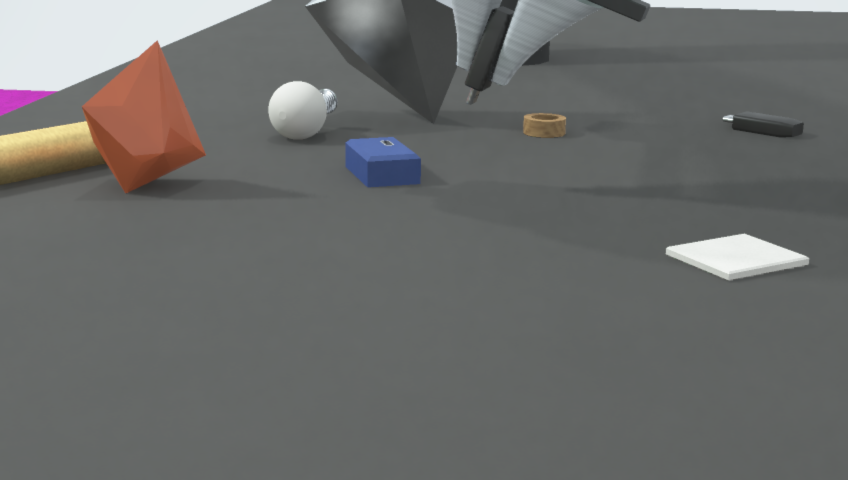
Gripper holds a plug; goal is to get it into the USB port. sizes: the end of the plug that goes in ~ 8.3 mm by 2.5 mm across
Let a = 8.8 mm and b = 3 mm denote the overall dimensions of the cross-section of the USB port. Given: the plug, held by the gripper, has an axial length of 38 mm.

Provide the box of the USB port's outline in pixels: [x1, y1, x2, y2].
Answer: [381, 140, 392, 145]
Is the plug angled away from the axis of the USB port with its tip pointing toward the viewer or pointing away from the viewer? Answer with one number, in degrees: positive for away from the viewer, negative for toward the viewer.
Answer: 5
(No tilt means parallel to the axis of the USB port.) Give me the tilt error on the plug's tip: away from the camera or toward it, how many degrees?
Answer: Away from the camera, 5°
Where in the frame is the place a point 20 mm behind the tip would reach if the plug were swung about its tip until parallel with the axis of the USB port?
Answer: [472, 50]
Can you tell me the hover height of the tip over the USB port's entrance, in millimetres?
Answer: 21
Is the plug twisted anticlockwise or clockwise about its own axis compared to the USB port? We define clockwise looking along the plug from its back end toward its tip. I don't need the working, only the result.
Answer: Clockwise
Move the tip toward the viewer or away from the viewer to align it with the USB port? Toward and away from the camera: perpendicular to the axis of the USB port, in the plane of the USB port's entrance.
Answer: Away
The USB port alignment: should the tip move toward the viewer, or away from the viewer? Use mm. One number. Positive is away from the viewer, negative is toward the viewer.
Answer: 22
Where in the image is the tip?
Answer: [470, 102]
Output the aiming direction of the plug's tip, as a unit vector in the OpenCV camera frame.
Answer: [-0.33, 0.87, 0.36]
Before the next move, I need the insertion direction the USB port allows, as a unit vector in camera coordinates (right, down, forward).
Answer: [-0.02, 0.96, 0.30]
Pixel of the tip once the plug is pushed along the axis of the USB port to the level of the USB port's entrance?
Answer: [469, 156]
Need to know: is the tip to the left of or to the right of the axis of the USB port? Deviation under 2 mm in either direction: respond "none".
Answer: Right
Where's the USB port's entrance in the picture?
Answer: [387, 143]
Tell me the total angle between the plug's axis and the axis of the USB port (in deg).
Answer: 19
